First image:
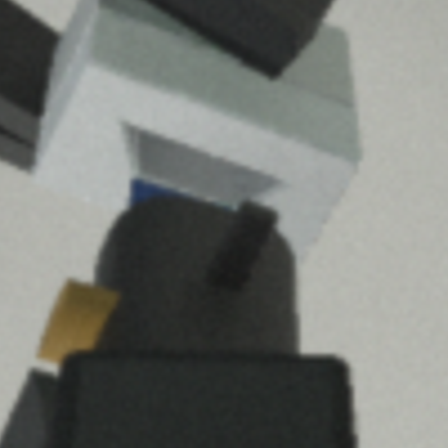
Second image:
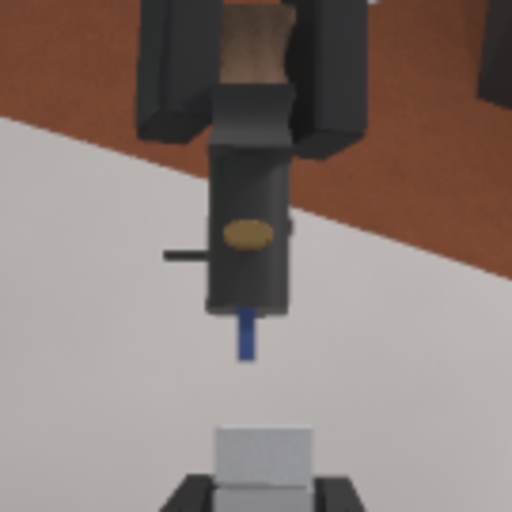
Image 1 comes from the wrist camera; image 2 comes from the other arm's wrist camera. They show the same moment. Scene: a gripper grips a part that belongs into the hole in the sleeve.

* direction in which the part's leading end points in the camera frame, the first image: [0.00, -0.48, 0.88]
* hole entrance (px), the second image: (266, 426)
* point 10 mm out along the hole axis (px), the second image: (267, 361)
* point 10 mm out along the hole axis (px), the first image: (194, 244)
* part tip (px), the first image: (197, 212)
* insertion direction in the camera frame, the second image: [-0.01, 1.00, -0.09]
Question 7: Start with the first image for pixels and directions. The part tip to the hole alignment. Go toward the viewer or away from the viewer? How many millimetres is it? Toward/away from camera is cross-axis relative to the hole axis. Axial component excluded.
away, 3 mm
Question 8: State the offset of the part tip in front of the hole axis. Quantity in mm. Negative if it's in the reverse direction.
+3
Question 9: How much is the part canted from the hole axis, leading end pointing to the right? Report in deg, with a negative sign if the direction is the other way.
0
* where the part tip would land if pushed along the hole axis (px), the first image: (199, 142)
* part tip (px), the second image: (246, 360)
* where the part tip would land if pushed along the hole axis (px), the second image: (246, 425)
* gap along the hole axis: 10 mm
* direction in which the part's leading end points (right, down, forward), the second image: [-0.01, 1.00, -0.09]
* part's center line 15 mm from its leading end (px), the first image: (193, 334)
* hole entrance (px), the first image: (196, 173)
